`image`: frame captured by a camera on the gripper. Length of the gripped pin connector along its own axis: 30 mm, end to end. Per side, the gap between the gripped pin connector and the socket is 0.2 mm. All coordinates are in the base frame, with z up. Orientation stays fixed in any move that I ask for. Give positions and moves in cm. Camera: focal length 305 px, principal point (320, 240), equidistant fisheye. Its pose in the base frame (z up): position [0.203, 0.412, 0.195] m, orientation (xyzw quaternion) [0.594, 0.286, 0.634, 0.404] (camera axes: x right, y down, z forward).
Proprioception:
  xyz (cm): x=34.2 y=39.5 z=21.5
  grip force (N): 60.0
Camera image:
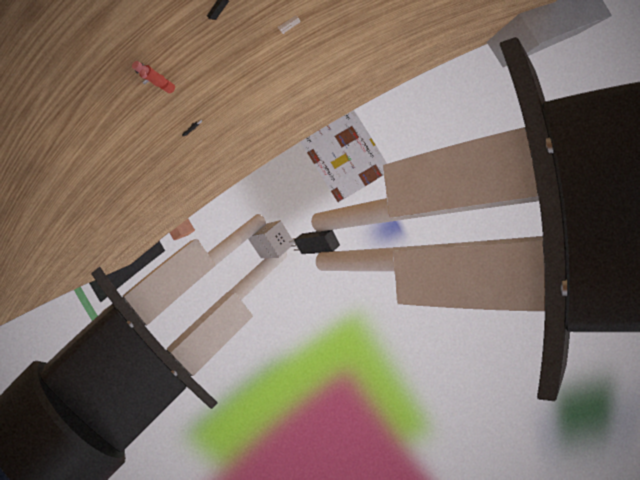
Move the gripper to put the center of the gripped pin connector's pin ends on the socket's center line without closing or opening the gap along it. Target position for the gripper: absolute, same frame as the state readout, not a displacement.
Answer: x=34.8 y=40.2 z=21.4
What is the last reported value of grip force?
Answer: 60.0 N
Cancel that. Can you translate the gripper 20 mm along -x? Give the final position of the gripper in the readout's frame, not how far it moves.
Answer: x=32.2 y=39.5 z=21.5
